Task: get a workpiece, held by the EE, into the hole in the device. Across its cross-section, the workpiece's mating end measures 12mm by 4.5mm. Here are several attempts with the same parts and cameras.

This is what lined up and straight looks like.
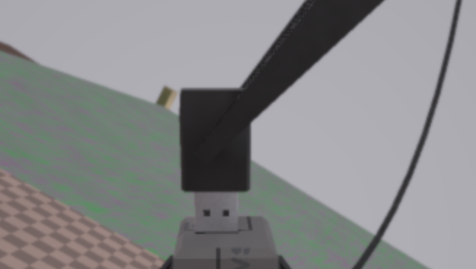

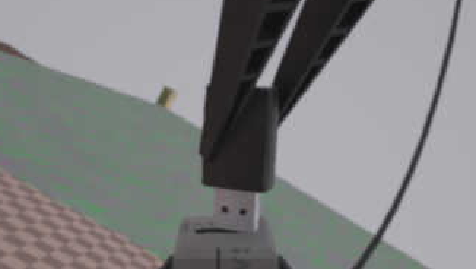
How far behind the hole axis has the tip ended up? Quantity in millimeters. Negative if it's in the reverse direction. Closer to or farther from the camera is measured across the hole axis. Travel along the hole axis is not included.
-1.0

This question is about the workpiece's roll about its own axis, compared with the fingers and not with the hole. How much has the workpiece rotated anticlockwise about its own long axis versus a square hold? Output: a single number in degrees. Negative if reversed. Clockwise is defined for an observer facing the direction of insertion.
29

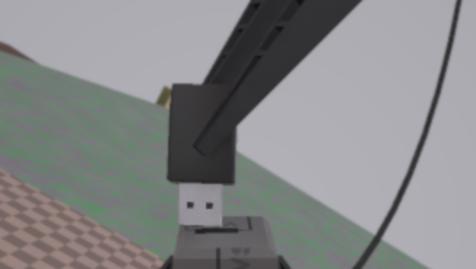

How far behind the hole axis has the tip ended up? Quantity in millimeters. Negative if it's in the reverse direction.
-0.5

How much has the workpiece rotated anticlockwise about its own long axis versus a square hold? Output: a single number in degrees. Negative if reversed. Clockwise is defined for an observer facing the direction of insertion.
-31

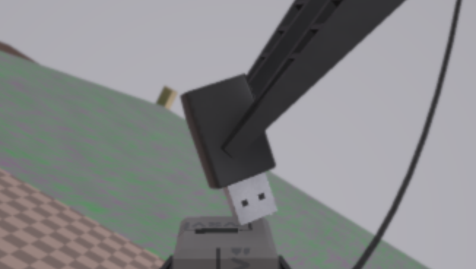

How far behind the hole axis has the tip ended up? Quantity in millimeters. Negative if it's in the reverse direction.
1.7

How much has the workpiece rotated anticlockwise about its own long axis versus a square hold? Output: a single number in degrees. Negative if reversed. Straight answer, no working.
2

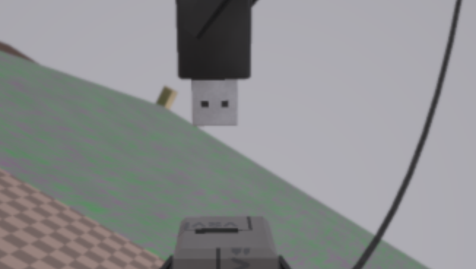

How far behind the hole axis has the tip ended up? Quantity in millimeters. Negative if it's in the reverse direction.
0.1

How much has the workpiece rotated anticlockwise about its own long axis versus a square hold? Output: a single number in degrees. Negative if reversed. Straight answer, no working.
15

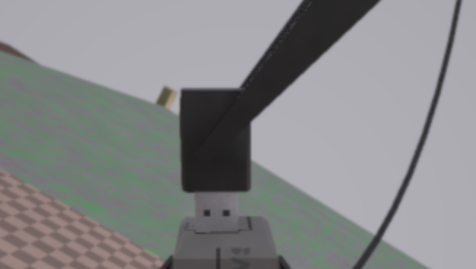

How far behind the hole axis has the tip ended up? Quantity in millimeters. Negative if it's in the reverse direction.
-0.1

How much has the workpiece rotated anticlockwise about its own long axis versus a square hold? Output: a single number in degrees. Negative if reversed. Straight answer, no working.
0

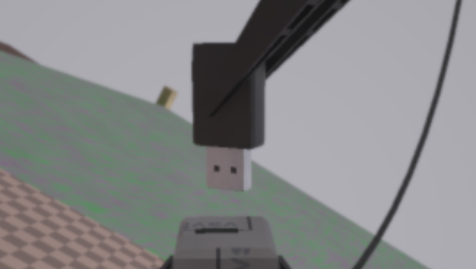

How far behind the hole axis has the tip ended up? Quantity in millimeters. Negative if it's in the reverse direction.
3.3

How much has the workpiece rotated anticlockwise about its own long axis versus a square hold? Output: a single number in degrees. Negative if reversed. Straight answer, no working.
0
